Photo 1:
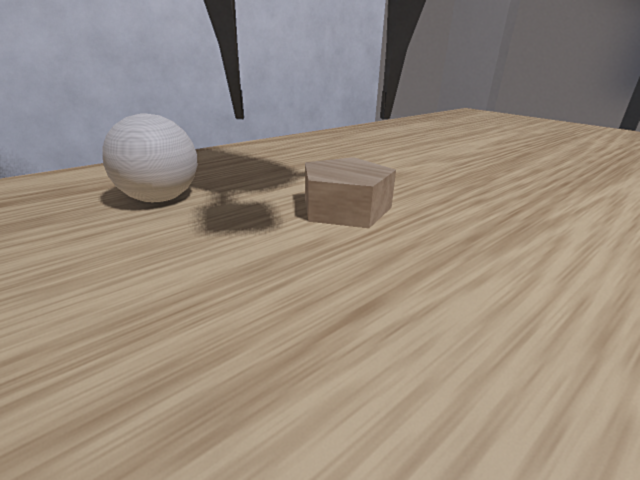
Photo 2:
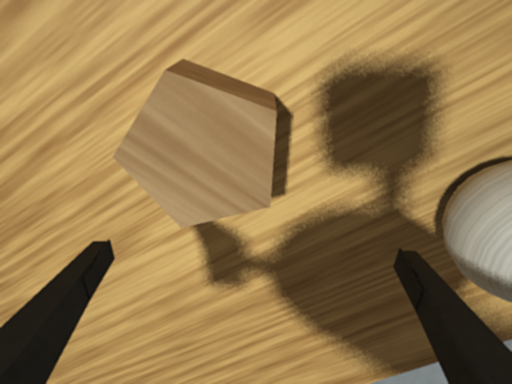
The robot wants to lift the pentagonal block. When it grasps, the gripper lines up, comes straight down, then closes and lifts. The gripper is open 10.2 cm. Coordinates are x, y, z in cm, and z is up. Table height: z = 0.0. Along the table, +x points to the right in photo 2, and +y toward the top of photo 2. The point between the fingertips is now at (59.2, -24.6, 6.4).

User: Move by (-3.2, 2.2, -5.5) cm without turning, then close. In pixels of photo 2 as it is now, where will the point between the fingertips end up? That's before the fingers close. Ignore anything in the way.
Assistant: (189, 141)

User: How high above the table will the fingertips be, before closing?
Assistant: 0.9 cm

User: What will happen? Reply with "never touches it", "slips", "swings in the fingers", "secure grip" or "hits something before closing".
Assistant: secure grip

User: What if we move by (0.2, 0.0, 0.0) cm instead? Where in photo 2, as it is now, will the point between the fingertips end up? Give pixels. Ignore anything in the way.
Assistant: (261, 253)

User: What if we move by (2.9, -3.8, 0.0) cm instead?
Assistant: (323, 325)
